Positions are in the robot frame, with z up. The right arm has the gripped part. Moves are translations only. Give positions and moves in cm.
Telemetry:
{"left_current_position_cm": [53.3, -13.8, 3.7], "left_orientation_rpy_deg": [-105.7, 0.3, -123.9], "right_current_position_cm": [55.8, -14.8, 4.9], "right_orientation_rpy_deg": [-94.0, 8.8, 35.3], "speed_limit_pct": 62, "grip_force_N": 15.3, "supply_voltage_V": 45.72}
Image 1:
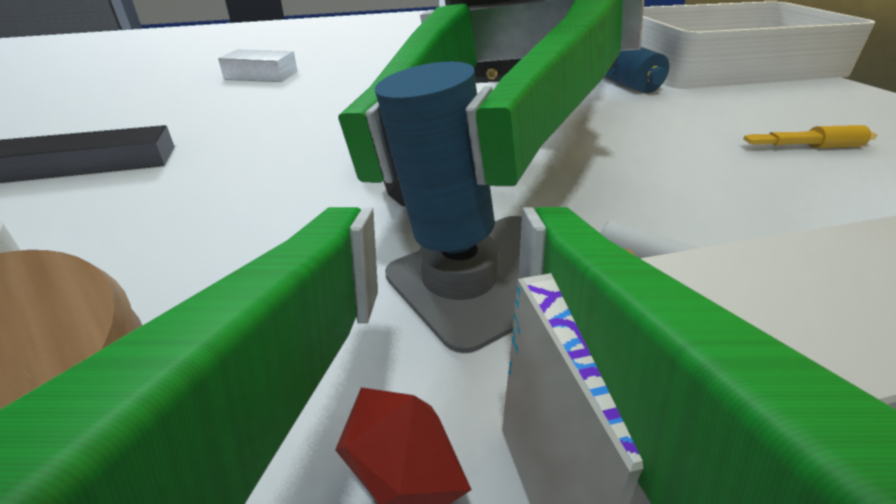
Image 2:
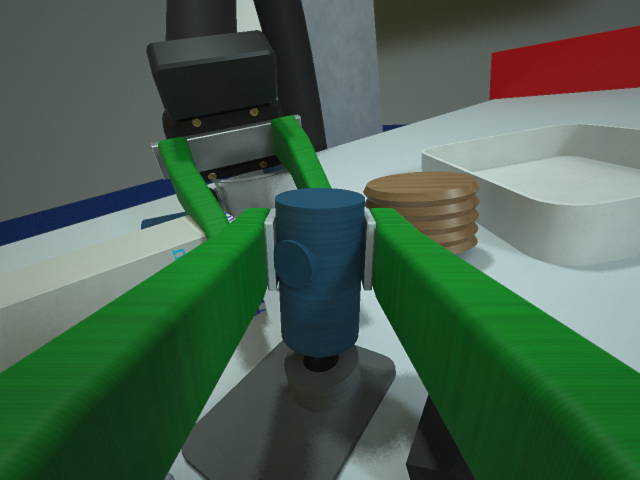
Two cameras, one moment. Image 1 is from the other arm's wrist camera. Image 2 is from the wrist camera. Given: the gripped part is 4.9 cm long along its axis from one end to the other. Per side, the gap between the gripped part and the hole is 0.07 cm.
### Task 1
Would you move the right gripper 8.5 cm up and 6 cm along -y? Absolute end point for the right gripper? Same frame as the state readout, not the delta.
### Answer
[55.8, -20.8, 13.4]
